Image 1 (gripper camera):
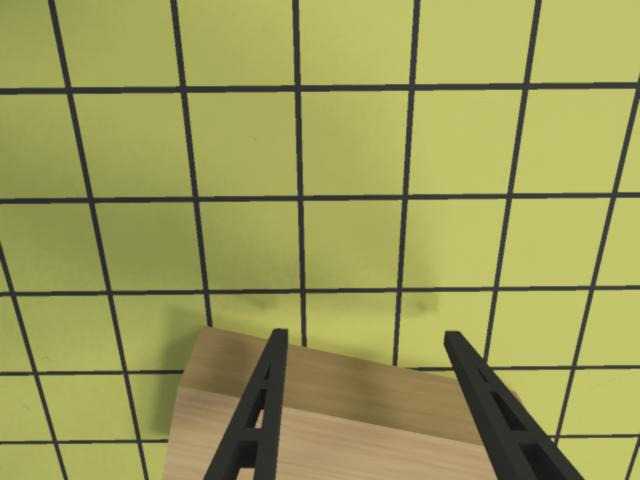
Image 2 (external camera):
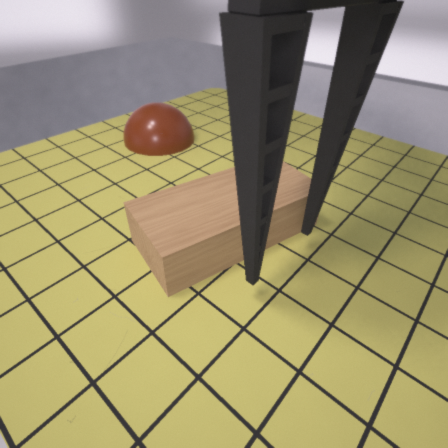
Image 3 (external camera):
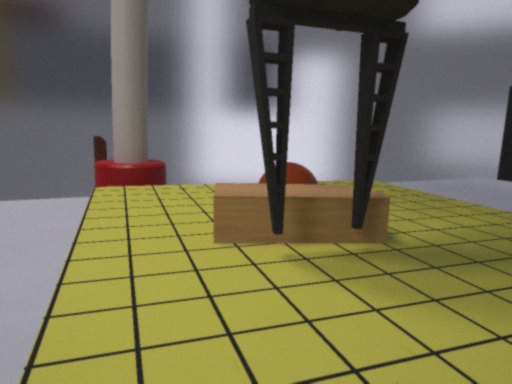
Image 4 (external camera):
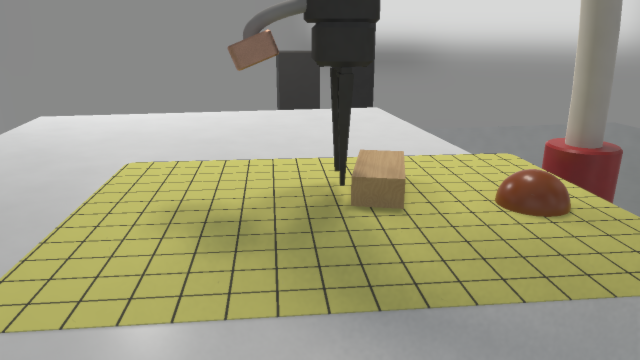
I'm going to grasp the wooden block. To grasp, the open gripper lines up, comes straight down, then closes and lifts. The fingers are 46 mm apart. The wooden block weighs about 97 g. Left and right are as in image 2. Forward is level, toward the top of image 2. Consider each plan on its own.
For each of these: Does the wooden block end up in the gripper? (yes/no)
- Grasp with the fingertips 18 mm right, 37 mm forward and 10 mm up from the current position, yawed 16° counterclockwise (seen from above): no
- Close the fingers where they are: no
